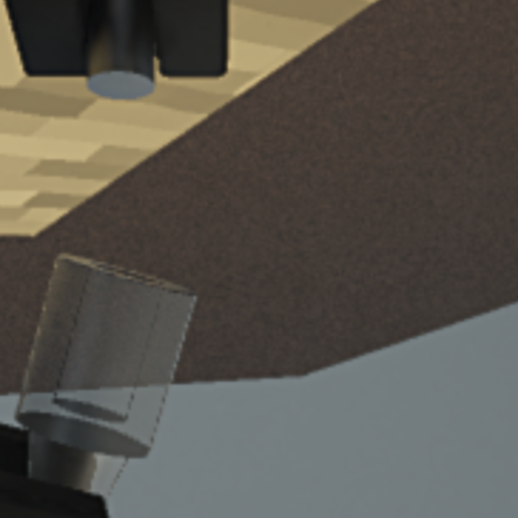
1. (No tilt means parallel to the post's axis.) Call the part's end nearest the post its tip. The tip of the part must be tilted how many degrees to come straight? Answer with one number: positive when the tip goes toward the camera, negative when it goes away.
-17°
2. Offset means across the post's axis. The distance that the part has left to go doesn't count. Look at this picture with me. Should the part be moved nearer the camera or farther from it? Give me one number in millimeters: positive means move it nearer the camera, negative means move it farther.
-2.1 mm
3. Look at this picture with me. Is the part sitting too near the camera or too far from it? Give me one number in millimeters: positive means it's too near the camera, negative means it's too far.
+2.1 mm
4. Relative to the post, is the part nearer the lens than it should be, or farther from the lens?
Nearer
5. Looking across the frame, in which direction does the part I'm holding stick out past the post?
To the right.
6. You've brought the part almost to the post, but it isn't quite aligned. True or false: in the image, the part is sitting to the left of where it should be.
False
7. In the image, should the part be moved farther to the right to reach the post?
No
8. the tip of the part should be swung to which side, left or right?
left
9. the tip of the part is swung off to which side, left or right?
right
